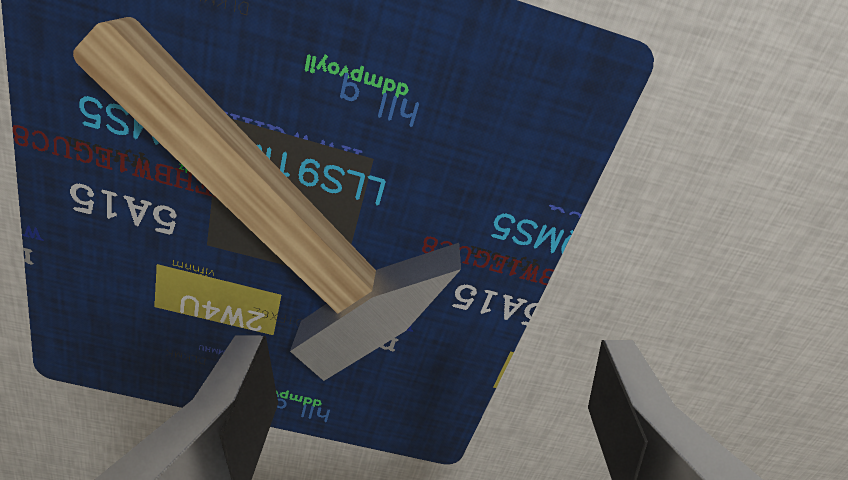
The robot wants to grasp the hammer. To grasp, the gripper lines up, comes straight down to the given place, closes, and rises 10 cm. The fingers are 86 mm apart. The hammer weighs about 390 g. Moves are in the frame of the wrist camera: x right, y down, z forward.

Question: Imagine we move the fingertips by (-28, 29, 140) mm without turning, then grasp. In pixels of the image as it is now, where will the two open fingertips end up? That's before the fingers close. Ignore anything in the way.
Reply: (296, 360) and (456, 362)

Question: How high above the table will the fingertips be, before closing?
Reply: 10 mm

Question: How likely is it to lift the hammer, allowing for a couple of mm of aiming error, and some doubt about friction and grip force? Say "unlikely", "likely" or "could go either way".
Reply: unlikely
